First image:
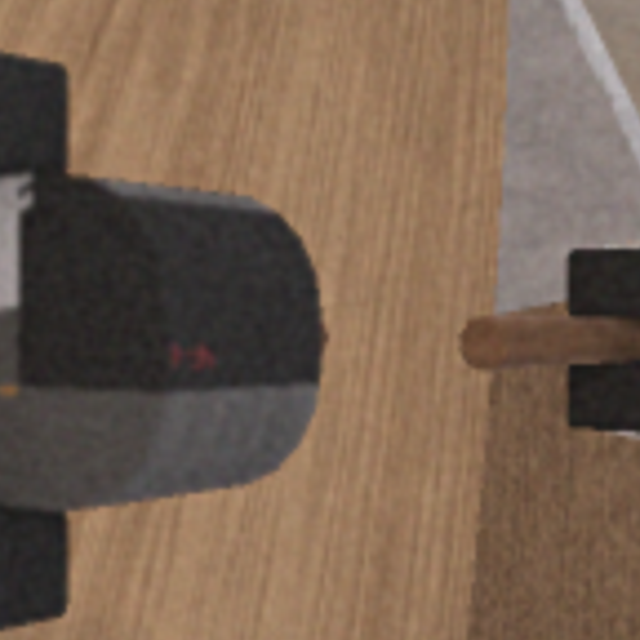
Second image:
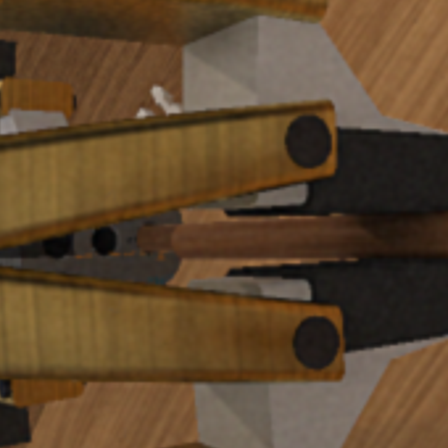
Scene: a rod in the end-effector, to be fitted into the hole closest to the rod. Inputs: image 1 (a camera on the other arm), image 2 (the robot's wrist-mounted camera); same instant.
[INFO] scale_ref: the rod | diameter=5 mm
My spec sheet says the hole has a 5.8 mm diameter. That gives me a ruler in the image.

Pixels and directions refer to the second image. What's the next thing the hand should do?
It's lined up and straight, so guide it straight in.
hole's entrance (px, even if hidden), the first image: (221, 344)
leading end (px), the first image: (482, 343)
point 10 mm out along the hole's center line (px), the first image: (303, 342)
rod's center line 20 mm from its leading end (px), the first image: (565, 341)
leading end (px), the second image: (184, 241)
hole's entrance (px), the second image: (58, 242)
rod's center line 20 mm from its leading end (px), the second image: (276, 238)
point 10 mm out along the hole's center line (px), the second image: (84, 241)
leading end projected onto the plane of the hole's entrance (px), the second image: (58, 244)
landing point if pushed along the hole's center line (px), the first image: (221, 349)
